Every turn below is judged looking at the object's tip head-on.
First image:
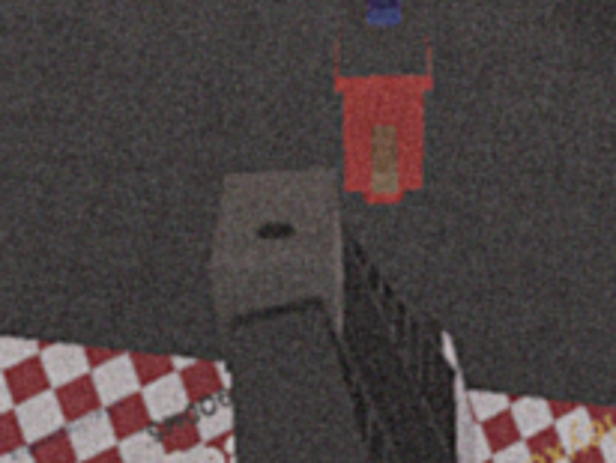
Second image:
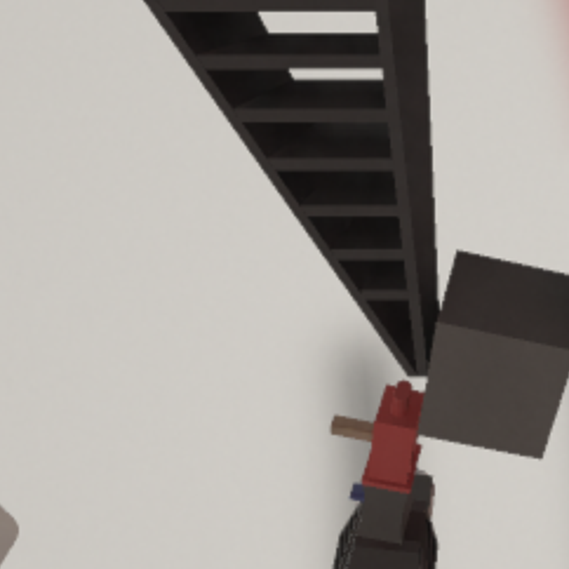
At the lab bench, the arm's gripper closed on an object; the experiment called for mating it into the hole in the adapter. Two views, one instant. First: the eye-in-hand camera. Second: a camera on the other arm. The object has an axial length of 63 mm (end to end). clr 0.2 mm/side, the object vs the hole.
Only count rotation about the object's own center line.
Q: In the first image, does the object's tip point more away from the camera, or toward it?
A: away
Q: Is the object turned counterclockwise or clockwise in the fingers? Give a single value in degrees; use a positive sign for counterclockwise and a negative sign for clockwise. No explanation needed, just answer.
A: -5.1
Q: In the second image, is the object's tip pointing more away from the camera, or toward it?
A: toward
